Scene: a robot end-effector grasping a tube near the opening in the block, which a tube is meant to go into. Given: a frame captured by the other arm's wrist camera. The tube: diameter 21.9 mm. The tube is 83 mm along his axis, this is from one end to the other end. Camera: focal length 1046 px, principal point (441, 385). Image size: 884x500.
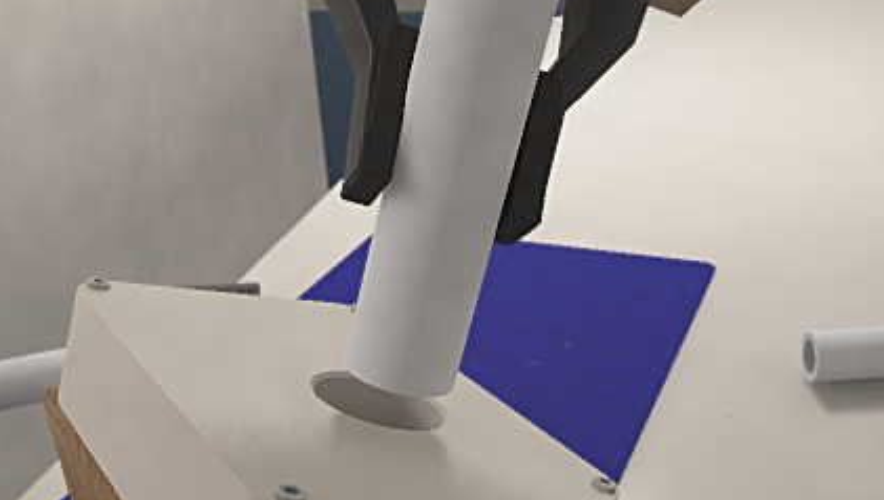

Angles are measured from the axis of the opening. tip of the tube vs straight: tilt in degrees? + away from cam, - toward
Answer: +2°
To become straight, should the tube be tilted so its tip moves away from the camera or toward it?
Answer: It should be tilted so its tip moves toward the camera.
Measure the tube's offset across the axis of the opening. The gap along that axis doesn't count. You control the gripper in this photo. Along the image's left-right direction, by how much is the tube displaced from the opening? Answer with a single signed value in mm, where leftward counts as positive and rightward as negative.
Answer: -2.1 mm
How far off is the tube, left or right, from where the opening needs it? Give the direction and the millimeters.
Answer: 2.1 mm right
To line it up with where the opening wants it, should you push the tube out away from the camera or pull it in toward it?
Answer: Push out
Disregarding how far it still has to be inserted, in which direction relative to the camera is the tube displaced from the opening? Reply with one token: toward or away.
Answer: toward
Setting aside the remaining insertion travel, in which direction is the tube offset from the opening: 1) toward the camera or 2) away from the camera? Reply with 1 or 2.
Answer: 1
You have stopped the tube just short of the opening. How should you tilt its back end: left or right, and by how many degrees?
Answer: Right, 2°
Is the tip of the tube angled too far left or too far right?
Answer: Too far right
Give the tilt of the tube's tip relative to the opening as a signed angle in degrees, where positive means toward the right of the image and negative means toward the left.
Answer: +2°
